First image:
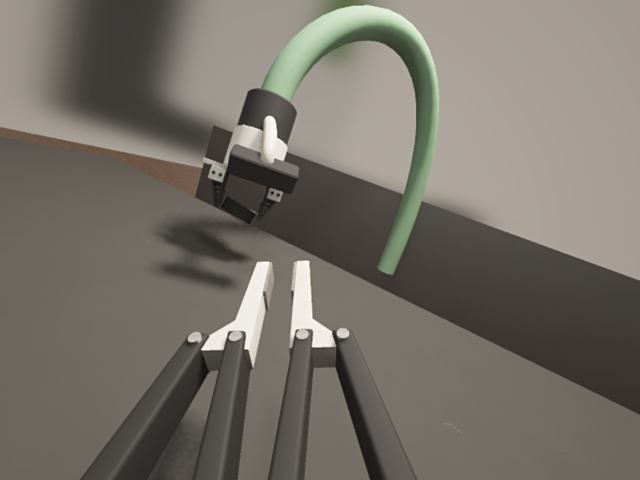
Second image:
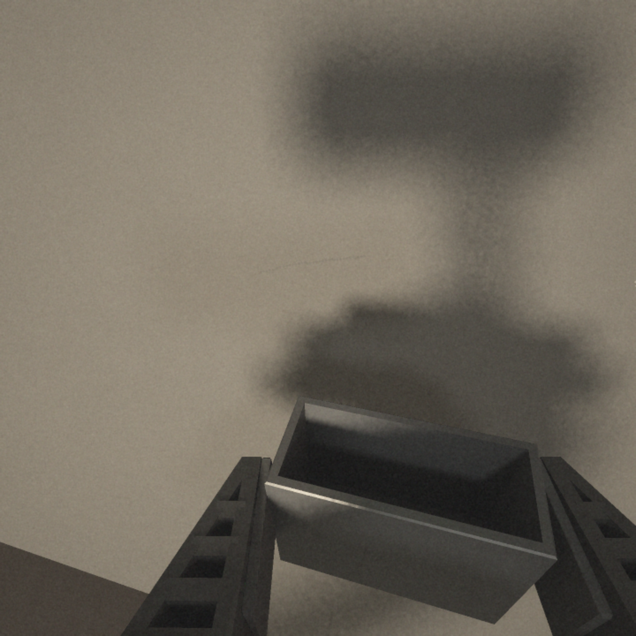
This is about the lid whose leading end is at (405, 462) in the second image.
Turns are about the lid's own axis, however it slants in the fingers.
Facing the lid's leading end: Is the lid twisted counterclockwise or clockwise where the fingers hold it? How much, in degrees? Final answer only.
15° clockwise
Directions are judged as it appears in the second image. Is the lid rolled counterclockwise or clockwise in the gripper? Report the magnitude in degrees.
15° clockwise
